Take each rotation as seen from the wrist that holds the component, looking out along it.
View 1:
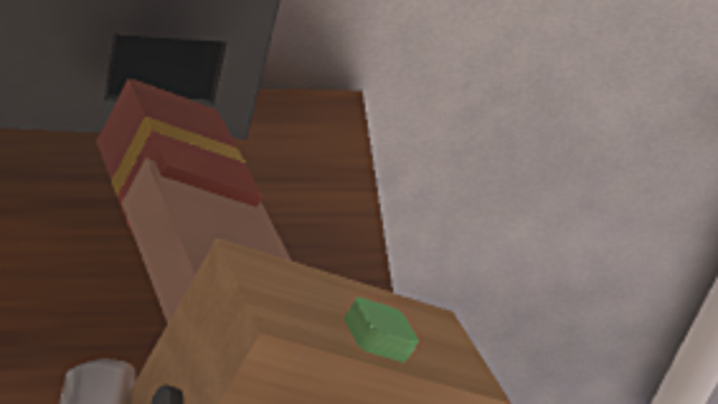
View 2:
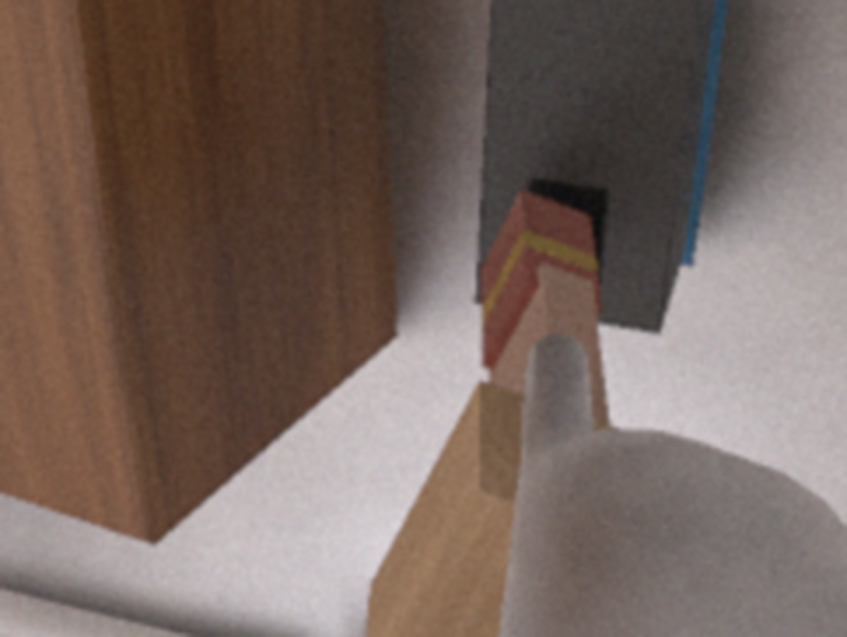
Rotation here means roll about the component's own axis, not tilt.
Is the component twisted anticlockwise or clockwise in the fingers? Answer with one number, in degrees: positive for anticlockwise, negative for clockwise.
-17

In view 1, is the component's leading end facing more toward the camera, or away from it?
away
